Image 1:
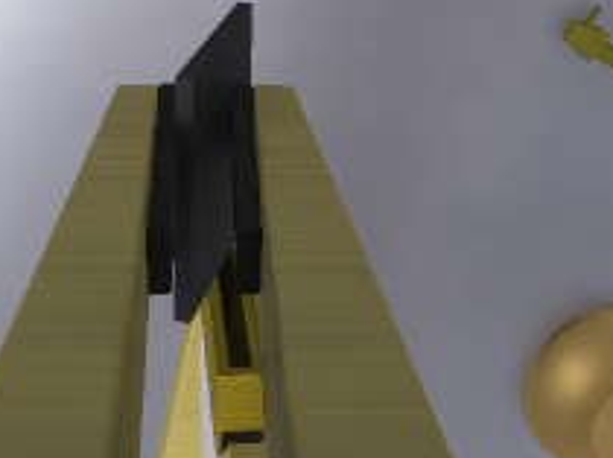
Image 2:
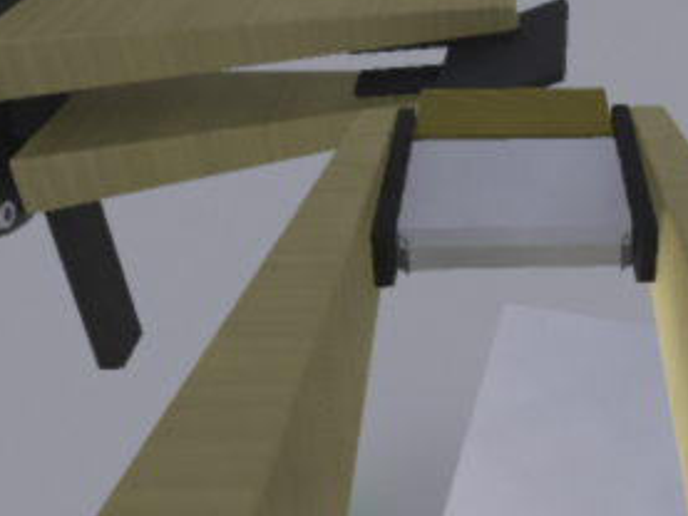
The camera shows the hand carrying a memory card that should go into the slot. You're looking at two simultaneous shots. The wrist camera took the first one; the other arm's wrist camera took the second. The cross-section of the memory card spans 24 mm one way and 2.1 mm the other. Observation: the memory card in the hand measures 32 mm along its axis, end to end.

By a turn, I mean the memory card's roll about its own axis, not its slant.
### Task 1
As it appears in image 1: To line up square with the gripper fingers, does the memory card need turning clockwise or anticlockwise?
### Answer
Anticlockwise
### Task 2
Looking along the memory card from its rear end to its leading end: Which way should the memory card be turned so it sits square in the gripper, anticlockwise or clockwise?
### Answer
Anticlockwise
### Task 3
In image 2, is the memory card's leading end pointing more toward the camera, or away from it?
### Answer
Toward
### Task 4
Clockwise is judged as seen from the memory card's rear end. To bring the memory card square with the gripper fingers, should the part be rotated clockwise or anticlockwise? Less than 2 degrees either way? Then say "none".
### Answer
Anticlockwise
